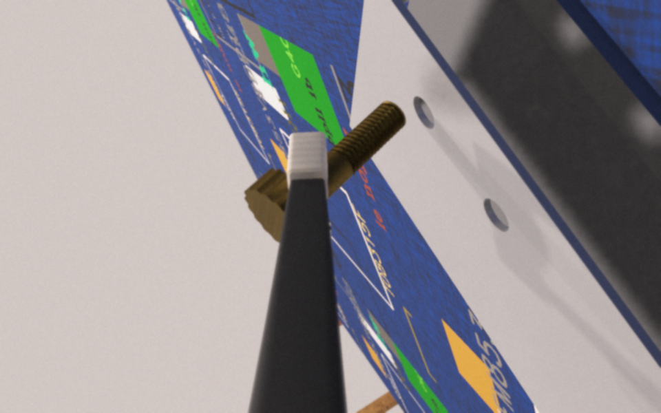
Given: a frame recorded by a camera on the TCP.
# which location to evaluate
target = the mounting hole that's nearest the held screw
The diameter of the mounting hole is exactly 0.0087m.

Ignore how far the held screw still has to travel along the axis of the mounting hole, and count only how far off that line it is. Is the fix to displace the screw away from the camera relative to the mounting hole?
No
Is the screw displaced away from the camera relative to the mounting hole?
Yes
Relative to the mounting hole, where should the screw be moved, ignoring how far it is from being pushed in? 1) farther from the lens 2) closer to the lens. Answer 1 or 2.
2
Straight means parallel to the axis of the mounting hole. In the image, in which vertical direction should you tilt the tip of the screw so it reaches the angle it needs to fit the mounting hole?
Down
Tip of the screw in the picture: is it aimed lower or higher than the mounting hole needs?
higher
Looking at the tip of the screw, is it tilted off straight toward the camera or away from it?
Away
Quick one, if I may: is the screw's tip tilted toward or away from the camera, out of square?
Away
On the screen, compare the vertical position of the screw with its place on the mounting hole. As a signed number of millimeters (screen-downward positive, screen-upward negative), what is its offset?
-3.2 mm
